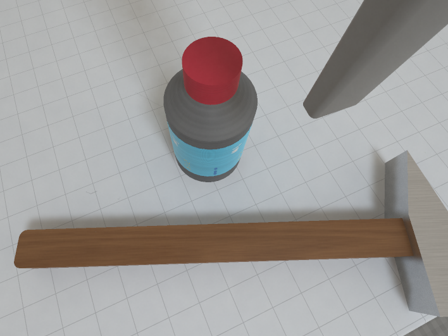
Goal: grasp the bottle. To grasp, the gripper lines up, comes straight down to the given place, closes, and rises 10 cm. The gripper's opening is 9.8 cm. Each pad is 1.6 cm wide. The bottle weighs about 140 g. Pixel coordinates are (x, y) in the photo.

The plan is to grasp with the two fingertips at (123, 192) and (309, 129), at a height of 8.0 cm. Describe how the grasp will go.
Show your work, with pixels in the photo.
Way in: clear.
Between the pads: nothing. They close 0.8 cm to the side of it.
Answer: The fingers miss it, and close on air.
